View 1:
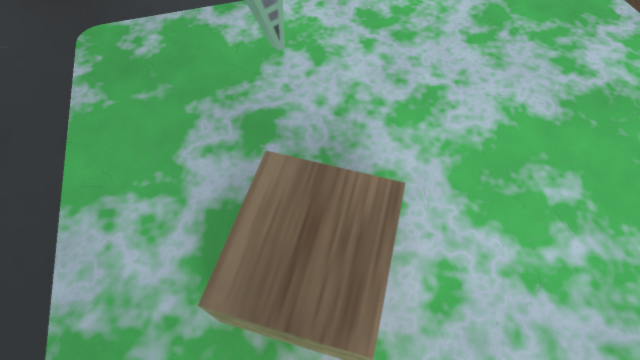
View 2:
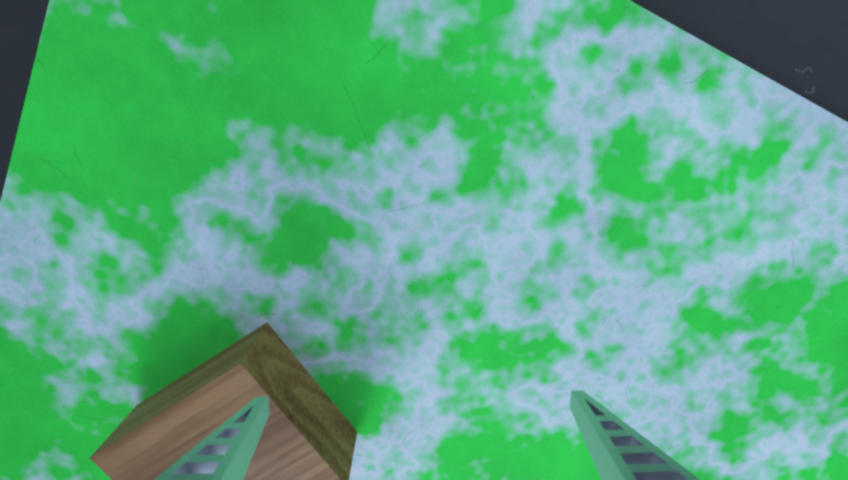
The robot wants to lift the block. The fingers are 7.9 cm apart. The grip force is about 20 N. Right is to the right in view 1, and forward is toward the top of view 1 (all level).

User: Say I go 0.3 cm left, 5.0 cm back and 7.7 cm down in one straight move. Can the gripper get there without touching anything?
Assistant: No
